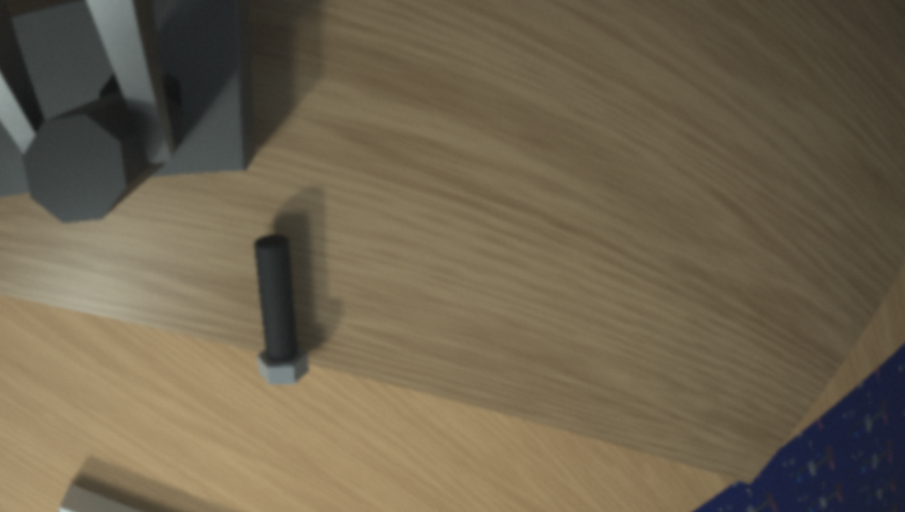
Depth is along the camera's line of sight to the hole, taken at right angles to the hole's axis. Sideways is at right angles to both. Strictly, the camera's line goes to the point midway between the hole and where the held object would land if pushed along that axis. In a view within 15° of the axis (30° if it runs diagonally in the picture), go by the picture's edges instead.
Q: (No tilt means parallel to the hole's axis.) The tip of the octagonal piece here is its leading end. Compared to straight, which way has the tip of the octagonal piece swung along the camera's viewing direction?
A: Toward the camera
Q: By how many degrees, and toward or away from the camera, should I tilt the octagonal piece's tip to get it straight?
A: 2 degrees, away from the camera.
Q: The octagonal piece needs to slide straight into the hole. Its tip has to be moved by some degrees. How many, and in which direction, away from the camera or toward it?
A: 2 degrees, away from the camera.
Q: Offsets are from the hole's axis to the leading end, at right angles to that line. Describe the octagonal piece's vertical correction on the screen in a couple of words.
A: Move it up
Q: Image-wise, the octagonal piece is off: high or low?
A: Low
